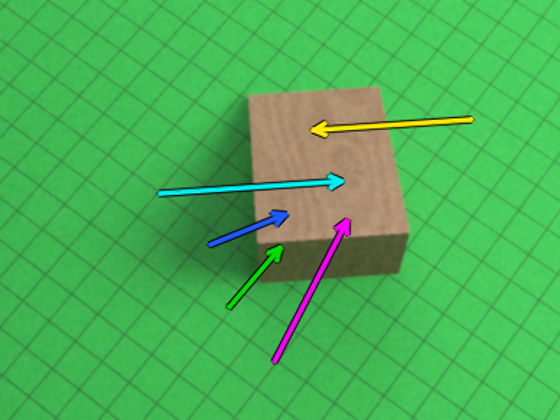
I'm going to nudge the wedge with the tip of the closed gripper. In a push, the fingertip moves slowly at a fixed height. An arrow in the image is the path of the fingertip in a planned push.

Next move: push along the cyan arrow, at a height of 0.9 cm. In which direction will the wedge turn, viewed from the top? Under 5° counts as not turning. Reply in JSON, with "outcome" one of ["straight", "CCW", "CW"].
{"outcome": "CW"}
